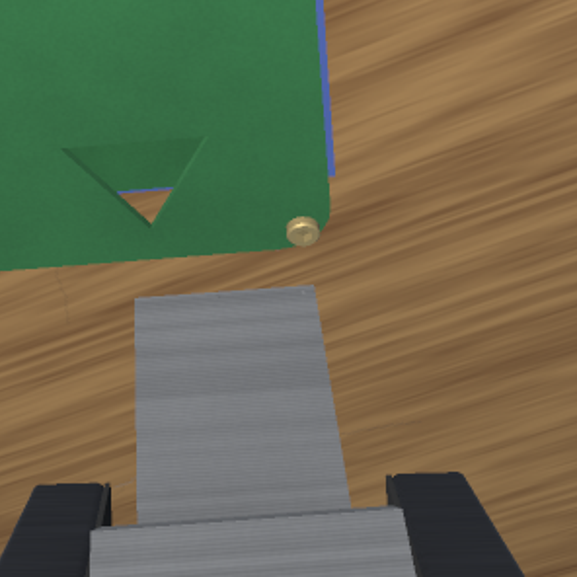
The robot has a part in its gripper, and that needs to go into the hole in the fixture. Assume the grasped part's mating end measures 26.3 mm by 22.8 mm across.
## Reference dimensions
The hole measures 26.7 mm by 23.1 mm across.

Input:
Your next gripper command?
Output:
Swing the part's rear end 3° left, pivoting on its tip. Turn it 4° counterclockwise, as seen from its rear end. Move the part 14.1 mm left and 8.9 mm to the far side. Then push it straight in.
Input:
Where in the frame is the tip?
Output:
(226, 324)
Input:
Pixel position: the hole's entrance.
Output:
(140, 172)
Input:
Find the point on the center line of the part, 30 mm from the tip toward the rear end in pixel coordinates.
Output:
(243, 526)
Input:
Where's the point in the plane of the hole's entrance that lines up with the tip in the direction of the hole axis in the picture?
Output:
(219, 137)
